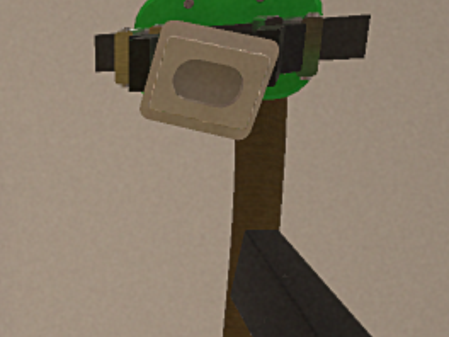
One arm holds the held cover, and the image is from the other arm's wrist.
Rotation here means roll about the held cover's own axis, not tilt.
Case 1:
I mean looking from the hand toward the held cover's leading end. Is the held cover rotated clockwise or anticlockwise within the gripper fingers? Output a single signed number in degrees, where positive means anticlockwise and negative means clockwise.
15

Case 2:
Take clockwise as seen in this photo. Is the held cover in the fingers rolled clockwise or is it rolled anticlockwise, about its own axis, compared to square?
clockwise

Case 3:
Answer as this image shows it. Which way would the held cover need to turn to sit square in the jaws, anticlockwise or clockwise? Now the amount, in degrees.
anticlockwise, 15 degrees
